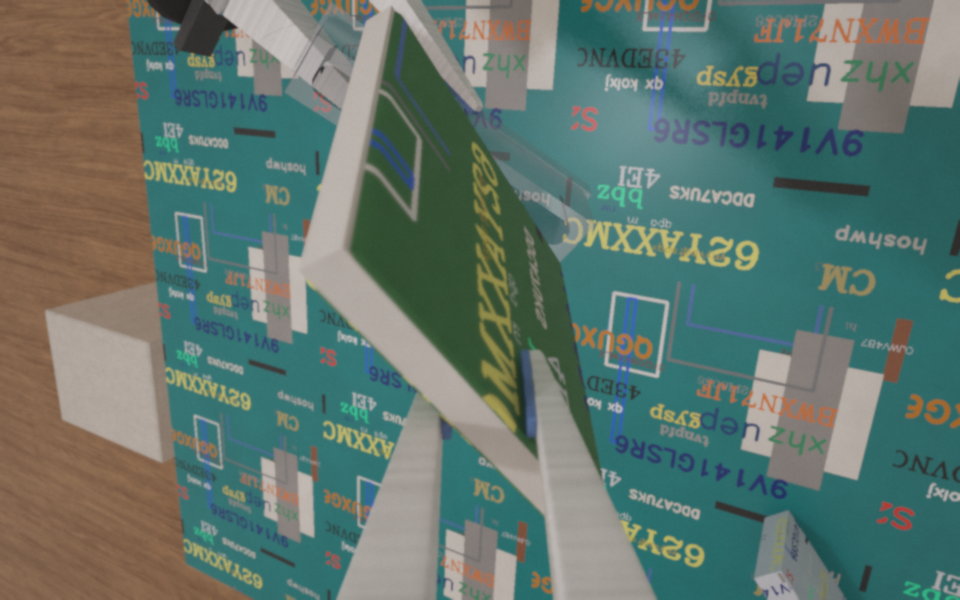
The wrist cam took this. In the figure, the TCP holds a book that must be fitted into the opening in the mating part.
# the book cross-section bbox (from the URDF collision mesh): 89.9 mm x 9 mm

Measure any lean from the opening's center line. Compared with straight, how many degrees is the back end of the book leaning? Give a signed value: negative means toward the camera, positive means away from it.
+5°

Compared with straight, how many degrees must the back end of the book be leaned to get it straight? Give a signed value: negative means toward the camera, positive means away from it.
-5°

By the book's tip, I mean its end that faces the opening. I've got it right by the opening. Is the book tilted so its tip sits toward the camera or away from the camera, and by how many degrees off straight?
Tip toward the camera, 5°

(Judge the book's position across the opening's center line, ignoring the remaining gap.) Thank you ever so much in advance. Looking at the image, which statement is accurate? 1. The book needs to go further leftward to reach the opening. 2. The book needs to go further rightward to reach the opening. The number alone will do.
1

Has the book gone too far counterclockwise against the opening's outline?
No

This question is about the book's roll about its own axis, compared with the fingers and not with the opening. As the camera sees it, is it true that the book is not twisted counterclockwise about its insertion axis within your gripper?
No

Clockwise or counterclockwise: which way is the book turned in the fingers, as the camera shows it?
counterclockwise

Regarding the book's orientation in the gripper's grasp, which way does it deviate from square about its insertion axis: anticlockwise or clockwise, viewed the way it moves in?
Anticlockwise

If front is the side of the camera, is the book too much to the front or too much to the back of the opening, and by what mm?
Too much to the front, 9.7 mm.

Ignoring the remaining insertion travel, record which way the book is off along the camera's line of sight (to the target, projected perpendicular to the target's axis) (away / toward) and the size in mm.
Toward, 9.7 mm
